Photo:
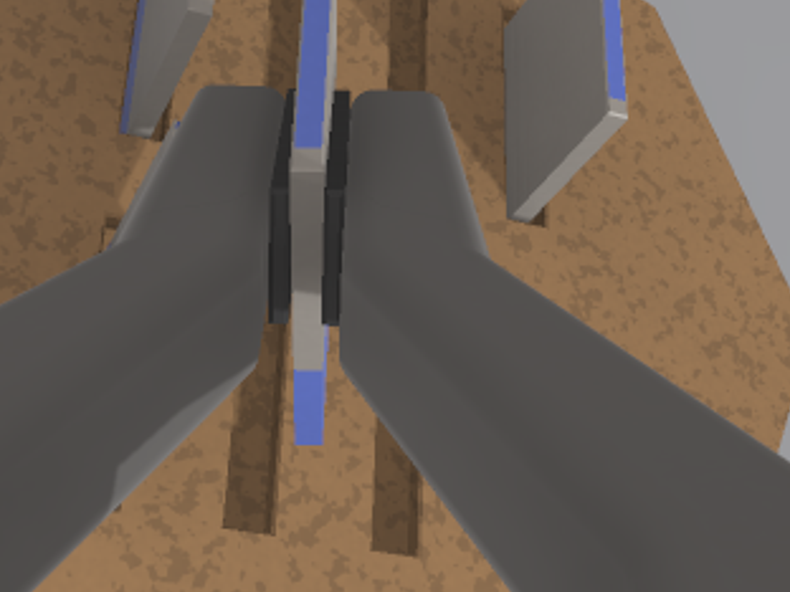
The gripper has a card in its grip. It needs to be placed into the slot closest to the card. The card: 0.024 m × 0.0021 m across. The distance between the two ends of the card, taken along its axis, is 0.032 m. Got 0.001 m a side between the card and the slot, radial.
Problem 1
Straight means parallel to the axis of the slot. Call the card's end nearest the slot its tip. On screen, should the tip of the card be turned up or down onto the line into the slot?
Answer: up

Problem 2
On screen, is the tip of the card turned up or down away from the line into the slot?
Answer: down

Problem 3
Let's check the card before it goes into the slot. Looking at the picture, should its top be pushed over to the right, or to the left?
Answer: Right
